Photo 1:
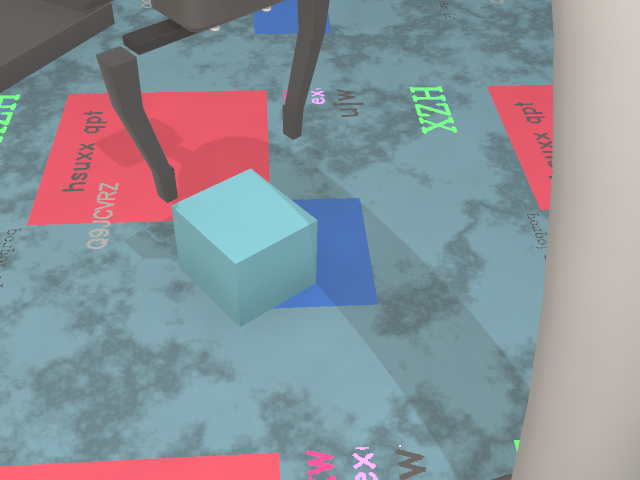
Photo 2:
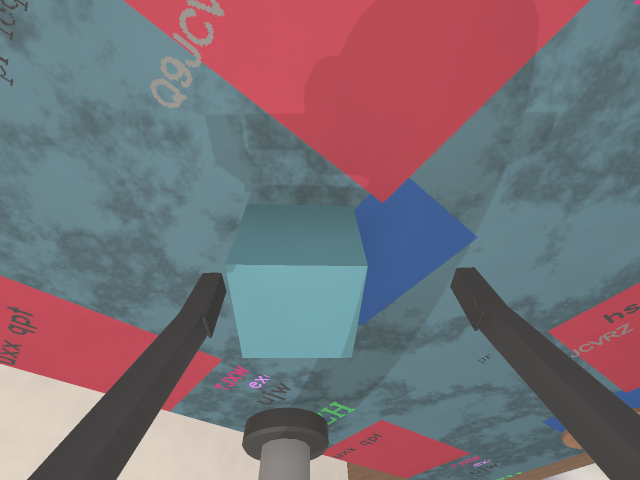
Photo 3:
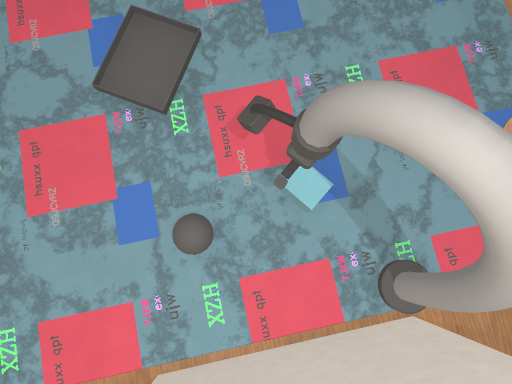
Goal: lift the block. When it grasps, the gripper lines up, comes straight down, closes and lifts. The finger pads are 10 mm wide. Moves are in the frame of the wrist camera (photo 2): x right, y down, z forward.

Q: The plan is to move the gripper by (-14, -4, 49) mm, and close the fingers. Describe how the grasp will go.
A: It's held firmly, and lifts cleanly.

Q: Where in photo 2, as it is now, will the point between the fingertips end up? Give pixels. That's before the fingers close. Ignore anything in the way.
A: (308, 260)
